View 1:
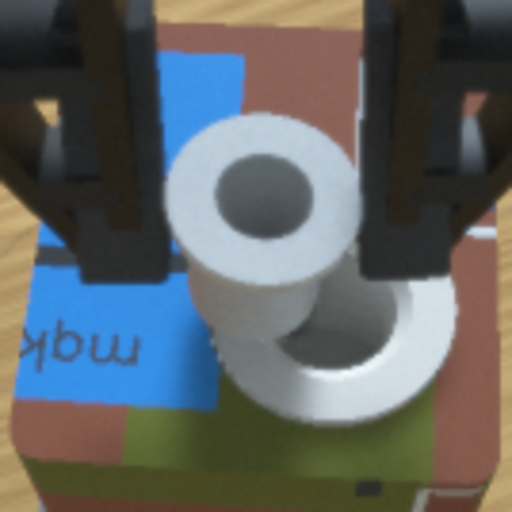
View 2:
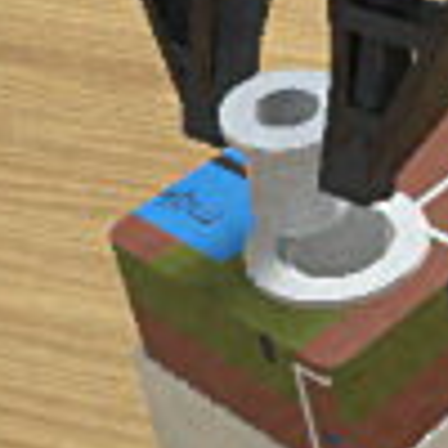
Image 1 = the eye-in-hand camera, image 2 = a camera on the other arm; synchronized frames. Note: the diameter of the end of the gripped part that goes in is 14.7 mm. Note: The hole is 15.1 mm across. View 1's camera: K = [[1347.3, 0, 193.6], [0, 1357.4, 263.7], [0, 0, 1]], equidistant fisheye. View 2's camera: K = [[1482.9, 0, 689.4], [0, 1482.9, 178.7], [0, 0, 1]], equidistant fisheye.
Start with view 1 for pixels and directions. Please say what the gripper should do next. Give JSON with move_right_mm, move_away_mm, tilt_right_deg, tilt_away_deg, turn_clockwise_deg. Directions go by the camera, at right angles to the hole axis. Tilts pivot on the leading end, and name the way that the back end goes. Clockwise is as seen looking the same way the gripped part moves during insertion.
{"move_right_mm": 8.9, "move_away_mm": -1.6, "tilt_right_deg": -4, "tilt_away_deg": 0, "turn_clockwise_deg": 0}
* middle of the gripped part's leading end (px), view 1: [253, 281]
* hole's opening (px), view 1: [332, 303]
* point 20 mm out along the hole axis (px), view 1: [339, 211]
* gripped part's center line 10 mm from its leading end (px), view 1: [259, 237]
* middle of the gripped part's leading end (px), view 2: [299, 205]
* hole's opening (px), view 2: [335, 239]
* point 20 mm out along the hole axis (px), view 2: [314, 128]
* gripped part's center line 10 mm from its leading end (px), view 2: [292, 153]
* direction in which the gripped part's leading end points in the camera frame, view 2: [-0.05, 0.78, 0.62]
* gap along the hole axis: 2 mm
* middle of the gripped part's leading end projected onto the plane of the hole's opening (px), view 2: [301, 214]
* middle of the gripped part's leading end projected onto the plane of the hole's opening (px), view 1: [253, 288]
